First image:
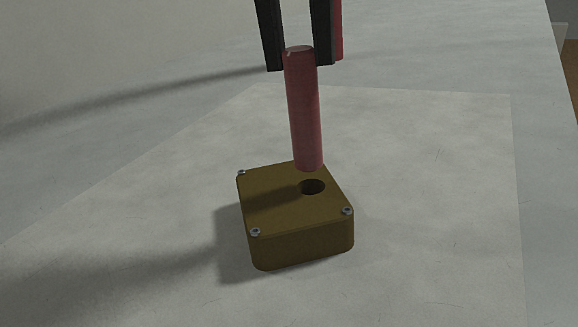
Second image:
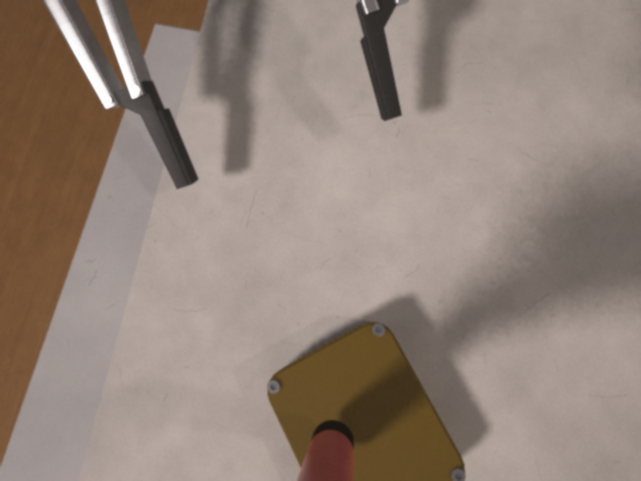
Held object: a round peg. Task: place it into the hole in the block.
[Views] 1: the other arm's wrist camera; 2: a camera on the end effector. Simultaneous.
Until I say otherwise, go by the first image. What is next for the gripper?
It's lined up and straight, so guide it straight in.

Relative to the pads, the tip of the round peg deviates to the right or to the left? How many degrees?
4.6° left
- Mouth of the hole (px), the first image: [310, 186]
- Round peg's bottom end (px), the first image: [308, 166]
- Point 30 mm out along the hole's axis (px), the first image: [307, 148]
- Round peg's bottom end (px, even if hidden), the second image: [330, 453]
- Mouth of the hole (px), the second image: [332, 443]
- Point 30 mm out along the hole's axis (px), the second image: [329, 463]
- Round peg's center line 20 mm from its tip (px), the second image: [328, 468]
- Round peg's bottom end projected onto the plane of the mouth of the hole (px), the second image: [332, 443]
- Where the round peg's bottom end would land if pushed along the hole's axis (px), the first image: [310, 186]
